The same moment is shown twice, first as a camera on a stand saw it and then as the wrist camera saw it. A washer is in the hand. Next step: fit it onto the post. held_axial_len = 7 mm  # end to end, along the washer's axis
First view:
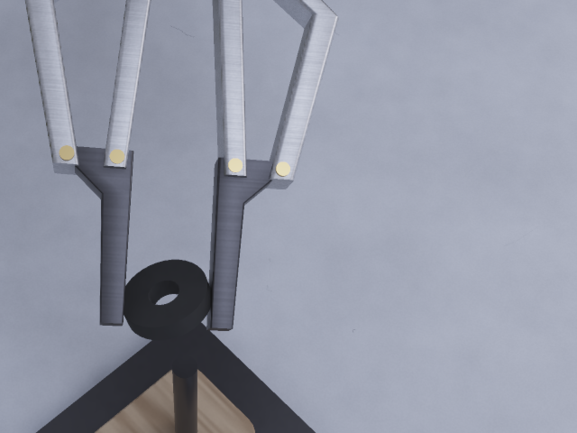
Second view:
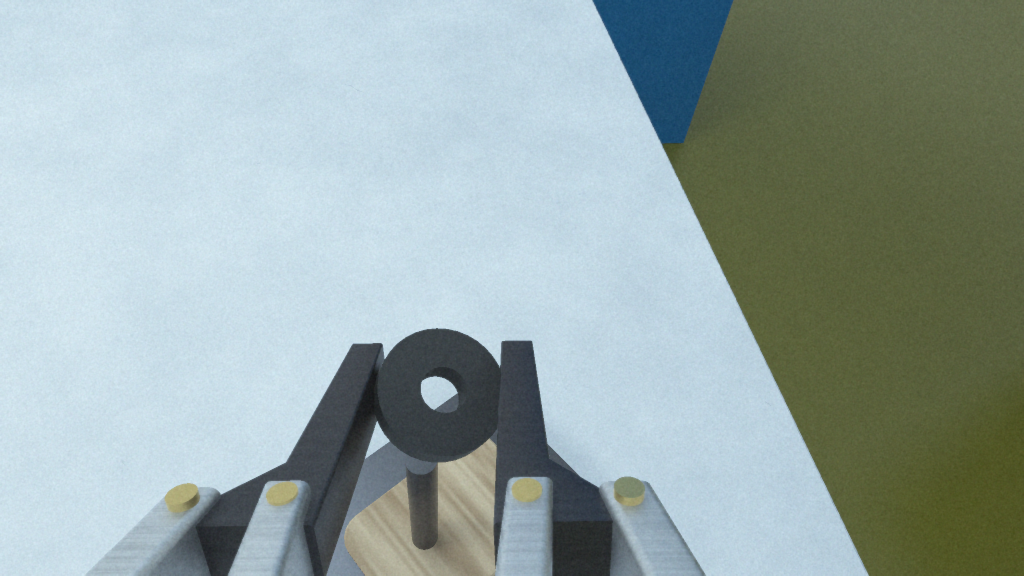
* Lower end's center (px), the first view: (169, 306)
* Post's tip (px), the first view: (184, 366)
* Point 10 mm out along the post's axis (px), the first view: (184, 353)
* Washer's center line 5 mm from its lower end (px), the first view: (165, 295)
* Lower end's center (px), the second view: (436, 398)
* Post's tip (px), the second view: (421, 459)
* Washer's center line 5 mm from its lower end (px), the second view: (442, 391)
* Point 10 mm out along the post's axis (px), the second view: (420, 441)
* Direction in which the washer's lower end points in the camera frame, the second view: [-0.34, 0.44, 0.83]
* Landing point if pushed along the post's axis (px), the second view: (437, 471)
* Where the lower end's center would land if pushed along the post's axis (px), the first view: (172, 358)
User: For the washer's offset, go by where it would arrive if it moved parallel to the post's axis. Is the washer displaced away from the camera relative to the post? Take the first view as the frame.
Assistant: Yes
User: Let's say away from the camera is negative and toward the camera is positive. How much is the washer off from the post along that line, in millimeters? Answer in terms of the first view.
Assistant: -3 mm
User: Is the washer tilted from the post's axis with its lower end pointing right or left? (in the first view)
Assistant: Right
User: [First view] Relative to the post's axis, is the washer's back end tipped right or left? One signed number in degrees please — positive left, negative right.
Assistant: 14
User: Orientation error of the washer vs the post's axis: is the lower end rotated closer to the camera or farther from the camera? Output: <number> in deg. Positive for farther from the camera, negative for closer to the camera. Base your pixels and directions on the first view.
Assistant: -14
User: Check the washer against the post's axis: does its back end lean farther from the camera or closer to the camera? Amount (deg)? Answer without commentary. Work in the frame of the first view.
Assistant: 14° farther
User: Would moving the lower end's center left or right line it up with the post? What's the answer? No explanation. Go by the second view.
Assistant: Left
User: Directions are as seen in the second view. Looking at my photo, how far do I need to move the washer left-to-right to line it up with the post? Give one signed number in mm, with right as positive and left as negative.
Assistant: -4 mm
